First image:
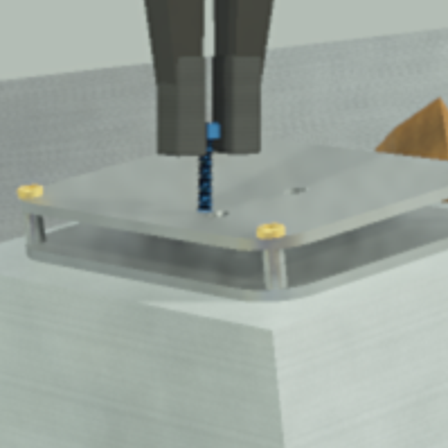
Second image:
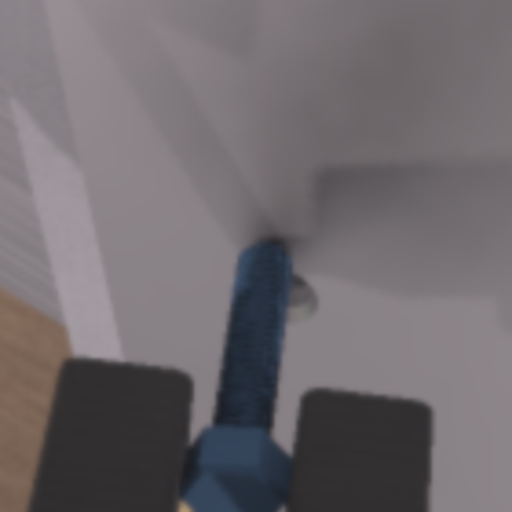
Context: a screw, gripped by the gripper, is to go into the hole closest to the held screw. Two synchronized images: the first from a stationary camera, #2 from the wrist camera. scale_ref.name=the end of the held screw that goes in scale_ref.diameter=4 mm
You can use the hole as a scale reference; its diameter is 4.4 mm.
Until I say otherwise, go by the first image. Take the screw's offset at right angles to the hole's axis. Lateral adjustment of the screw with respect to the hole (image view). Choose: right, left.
Right

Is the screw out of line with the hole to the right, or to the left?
left

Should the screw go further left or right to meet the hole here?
right

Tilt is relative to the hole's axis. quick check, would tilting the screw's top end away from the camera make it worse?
yes

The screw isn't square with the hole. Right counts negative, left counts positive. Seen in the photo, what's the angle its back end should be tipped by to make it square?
6.5°

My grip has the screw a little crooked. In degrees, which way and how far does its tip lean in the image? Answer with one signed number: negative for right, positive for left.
6.5°

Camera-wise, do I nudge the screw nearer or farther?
nearer

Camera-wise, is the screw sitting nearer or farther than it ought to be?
farther

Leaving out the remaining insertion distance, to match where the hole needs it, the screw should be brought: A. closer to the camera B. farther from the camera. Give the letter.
A
